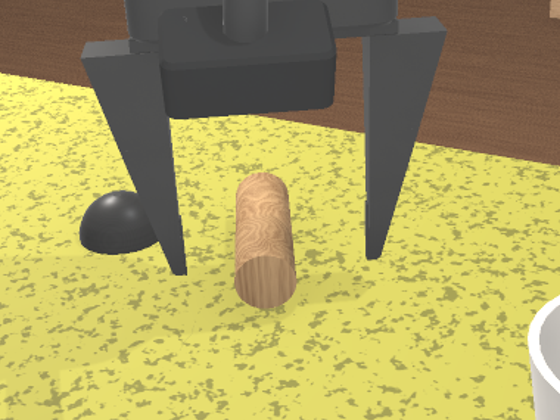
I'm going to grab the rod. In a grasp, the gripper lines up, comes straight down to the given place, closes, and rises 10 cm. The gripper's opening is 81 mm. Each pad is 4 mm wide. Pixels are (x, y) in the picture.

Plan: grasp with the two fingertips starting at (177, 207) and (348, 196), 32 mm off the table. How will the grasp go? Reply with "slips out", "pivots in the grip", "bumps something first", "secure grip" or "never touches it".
never touches it
